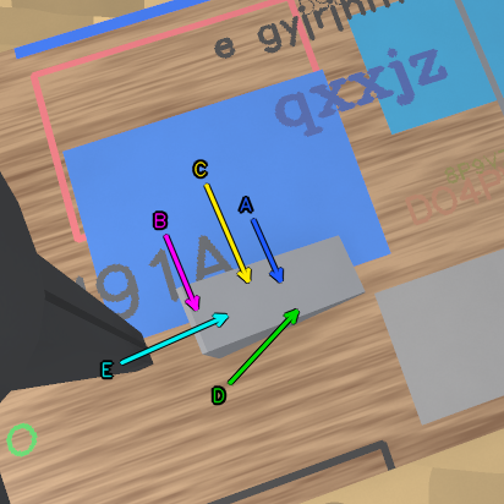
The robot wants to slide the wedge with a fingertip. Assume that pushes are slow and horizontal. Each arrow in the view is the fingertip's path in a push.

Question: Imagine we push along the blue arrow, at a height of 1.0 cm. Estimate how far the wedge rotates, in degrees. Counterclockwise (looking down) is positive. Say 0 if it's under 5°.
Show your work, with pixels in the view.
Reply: The push goes from (253, 220) to (280, 280).
In the view, it goes mostly down.
The center of mass is at (257, 301).
The push's line passes right of the center of mass.
Pushing down, right of the center of mass, turns it clockwise.
Answer: -24
